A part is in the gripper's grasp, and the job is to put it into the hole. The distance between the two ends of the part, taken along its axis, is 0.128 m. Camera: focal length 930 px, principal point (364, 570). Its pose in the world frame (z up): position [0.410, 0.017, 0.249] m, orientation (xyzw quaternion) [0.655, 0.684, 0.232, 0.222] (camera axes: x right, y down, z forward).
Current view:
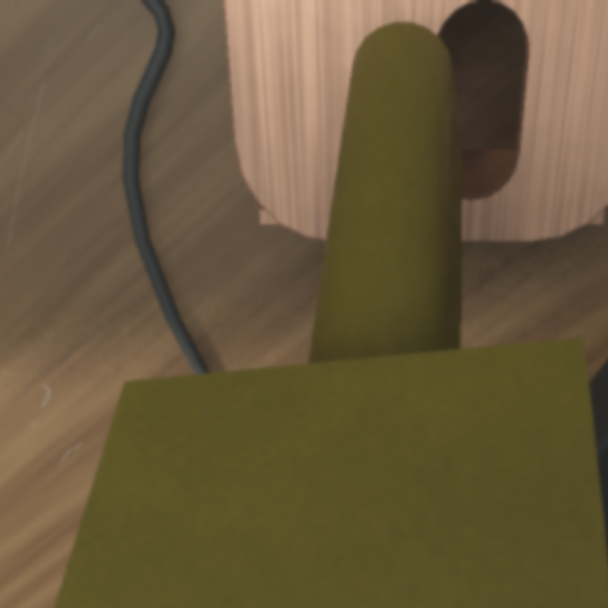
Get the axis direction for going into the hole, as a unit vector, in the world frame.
[0.00, 0.00, -1.00]
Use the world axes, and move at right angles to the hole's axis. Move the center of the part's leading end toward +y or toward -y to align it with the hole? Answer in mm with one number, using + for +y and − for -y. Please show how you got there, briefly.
Move to the right ≈ 13.4 mm, along [-0.04, 1.00, 0.00]
Move toward the bottom of the picture ≈ -0.4 mm, along [1.00, 0.04, 0.00]
y: 13.4 × 1.0 + -0.4 × 0.04 = 13.4 mm
=> 13.4
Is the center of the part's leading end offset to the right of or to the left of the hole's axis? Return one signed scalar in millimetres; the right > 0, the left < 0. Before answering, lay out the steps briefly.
Tip at (409, 122), hole at (477, 105)
Gap along the axis ≈ 12.4 mm
Pushed straight in, it lands at (406, 108)
Its miss has a component of 70.9 px to the left
Scale that way ≈ 5.28 px/mm
Offset = 70.9 / 5.28 = 13.4 mm
=> -13.4
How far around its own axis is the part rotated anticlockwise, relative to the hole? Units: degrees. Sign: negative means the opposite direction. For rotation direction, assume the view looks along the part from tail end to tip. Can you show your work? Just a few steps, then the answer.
Across its tip, its midline runs from (361, 129) to (457, 115)
Matched to the hole, that would run from (360, 121) to (457, 123)
So it's rolled about 10° anticlockwise
=> 10
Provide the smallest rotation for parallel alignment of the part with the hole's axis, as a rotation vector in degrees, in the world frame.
[-3, -17, 0]
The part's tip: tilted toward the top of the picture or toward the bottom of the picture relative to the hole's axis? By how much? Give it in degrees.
up, 17 degrees
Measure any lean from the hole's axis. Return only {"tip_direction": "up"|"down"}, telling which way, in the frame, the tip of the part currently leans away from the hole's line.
{"tip_direction": "up"}
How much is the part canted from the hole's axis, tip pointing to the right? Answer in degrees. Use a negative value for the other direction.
4
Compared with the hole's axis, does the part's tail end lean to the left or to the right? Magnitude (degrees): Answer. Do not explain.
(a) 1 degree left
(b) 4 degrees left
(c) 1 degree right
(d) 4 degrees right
b
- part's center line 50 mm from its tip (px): (396, 302)
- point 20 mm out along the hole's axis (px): (488, 130)
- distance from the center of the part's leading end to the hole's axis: 13.4 mm
